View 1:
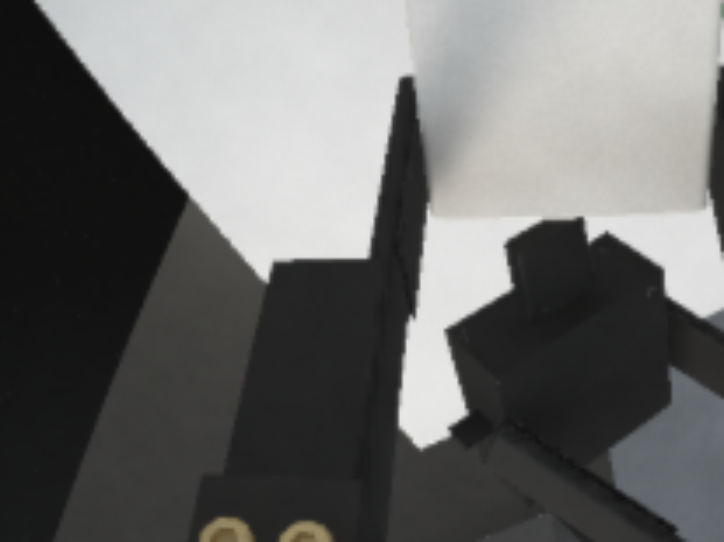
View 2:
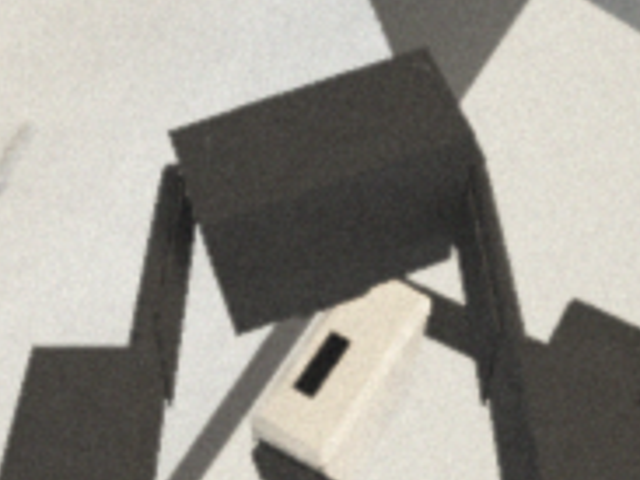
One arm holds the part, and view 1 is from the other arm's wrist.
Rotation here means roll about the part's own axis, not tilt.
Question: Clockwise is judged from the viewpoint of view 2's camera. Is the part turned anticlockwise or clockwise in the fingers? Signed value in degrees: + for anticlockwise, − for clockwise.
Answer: 20
